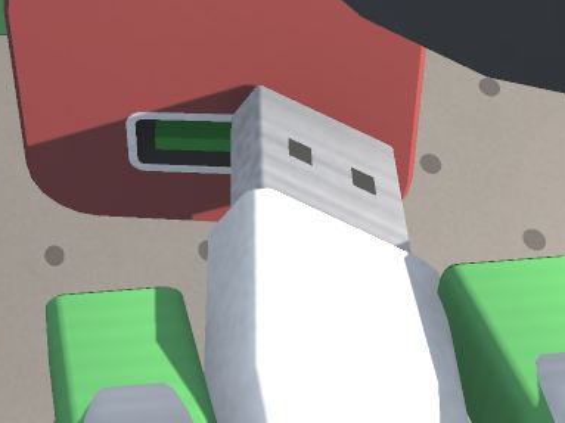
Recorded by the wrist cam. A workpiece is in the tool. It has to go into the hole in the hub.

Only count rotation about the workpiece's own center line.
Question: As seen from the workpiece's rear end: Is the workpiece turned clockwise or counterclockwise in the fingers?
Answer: Clockwise

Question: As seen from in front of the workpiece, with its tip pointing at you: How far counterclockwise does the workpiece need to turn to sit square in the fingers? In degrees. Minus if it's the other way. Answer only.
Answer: -26
